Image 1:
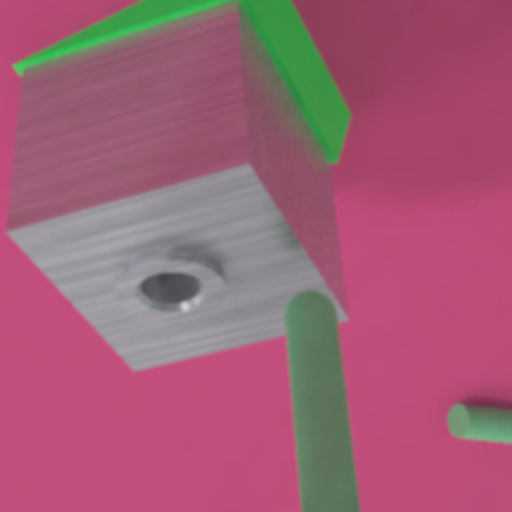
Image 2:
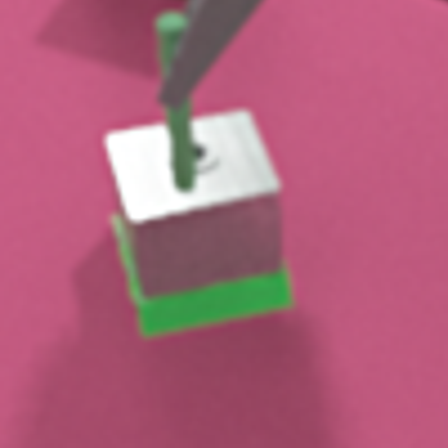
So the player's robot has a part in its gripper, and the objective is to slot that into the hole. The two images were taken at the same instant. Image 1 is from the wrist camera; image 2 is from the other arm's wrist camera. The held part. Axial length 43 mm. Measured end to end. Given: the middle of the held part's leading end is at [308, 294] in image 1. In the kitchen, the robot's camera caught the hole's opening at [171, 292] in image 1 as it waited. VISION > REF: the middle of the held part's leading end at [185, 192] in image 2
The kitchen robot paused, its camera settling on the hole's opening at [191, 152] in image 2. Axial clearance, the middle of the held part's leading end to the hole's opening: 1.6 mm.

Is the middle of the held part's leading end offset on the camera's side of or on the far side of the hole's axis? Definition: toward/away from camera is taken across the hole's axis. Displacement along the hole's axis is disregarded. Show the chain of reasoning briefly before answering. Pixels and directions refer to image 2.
Image 2: tip at [185, 192], hole at [191, 152]
Image 1: tip at [308, 294], hole at [171, 292]
Let g be the gap along the axis, d the offset away from image 2's camera, and s the offset to the right in image 2
s ≈ -1.9 mm
In image 2 it looks -8.2 mm out along the axis: 0.77 g + 0.63 d = -8.2
In image 1 it looks 15.0 mm across the axis (right is positive): -0.97 d - 0.24 s = 15.0
Solving: g = 1.6 mm, d = -15.0 mm
Final answer: Camera's side
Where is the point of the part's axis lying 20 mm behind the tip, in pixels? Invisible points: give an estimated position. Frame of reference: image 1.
[326, 471]
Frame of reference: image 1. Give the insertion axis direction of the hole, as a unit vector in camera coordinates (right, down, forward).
[-0.01, -0.71, 0.71]
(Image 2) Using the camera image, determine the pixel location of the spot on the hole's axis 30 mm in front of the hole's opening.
[182, 39]
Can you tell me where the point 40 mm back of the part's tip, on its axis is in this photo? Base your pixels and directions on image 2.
[172, 35]
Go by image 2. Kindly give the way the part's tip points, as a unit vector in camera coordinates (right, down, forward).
[0.07, 0.85, 0.53]
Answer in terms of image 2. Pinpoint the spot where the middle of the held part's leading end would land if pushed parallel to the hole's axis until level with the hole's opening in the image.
[185, 198]
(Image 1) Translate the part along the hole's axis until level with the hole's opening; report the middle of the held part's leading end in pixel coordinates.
[307, 282]
